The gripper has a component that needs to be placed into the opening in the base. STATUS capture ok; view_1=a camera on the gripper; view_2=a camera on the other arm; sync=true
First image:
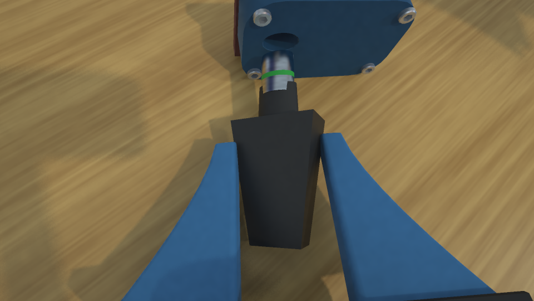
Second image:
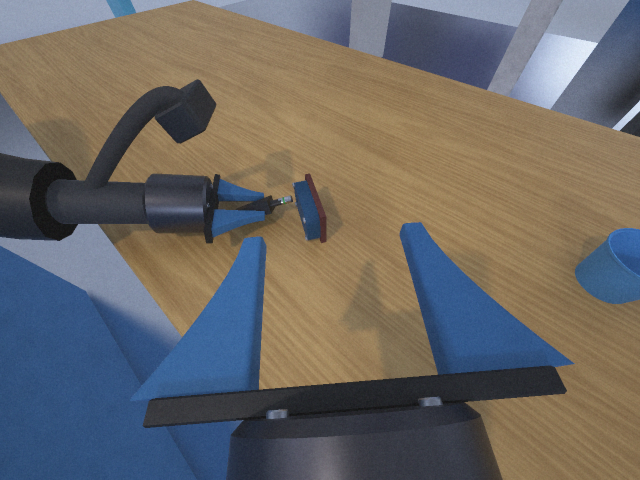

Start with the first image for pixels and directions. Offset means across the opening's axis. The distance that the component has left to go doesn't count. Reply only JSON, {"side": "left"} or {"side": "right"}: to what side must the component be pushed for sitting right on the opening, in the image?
{"side": "right"}
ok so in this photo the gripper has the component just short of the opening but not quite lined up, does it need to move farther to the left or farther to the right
farther to the right
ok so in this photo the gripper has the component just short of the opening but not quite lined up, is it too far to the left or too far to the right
too far to the left
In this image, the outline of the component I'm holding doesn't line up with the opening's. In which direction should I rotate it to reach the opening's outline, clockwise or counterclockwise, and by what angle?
Clockwise, 33°.
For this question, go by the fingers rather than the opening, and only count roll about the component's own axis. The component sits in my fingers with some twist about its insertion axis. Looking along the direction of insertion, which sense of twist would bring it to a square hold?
Clockwise
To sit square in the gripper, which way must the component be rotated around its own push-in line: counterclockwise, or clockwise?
It must be rotated clockwise, by 23 degrees.
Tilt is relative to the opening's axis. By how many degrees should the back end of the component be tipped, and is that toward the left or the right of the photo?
10°, toward the right.
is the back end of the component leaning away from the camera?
yes
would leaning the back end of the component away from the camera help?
no
